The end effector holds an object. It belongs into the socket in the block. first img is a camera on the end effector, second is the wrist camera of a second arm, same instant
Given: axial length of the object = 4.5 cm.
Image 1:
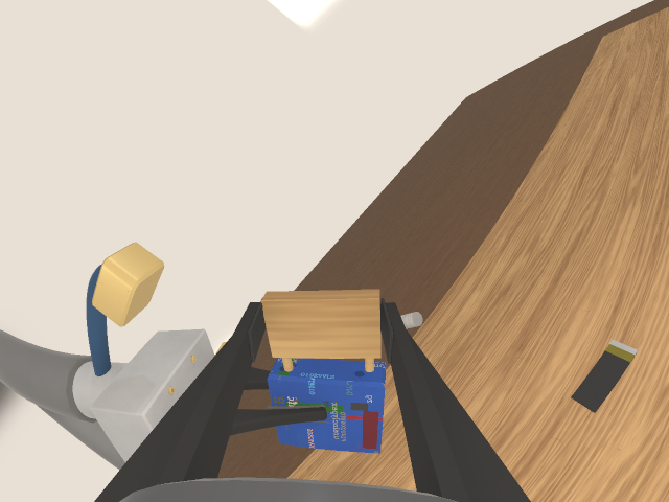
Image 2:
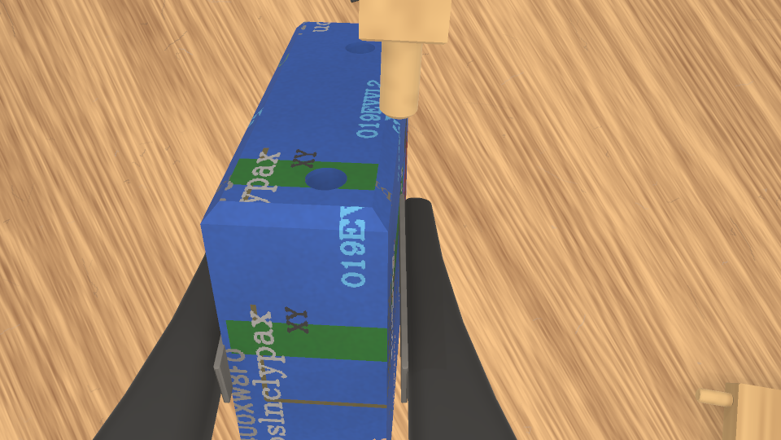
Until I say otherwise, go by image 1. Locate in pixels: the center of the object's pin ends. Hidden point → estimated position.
[328, 370]

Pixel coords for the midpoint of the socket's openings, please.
[321, 371]

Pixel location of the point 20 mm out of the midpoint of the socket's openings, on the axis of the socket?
[319, 341]

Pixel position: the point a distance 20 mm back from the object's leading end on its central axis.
[325, 339]

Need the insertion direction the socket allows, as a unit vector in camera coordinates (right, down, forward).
[0.03, 0.94, 0.33]

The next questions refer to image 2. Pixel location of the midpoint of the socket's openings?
[346, 102]

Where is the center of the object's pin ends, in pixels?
[400, 41]

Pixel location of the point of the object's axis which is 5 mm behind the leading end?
[401, 8]

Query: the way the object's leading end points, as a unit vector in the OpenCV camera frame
[-0.04, 0.79, 0.61]

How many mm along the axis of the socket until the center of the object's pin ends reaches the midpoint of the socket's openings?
7.2 mm

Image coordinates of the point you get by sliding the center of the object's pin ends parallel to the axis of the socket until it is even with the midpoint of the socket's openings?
[399, 87]

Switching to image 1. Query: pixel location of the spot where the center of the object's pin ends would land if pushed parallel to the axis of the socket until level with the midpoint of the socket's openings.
[329, 381]

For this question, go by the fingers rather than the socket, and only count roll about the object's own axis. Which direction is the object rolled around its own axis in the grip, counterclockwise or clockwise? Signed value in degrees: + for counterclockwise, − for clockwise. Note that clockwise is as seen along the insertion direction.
-5.9

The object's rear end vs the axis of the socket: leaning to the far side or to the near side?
Near side

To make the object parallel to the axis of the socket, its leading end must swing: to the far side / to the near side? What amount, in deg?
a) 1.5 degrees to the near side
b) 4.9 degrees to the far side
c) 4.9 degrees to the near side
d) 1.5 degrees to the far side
a

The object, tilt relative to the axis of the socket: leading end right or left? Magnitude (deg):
2.7 degrees right

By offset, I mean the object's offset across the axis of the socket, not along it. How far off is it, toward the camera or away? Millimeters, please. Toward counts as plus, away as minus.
+8.5 mm

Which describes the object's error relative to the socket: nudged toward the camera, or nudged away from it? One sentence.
It's nudged toward the camera.

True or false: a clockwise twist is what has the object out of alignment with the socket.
False

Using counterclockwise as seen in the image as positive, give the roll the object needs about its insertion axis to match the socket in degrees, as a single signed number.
-2.4
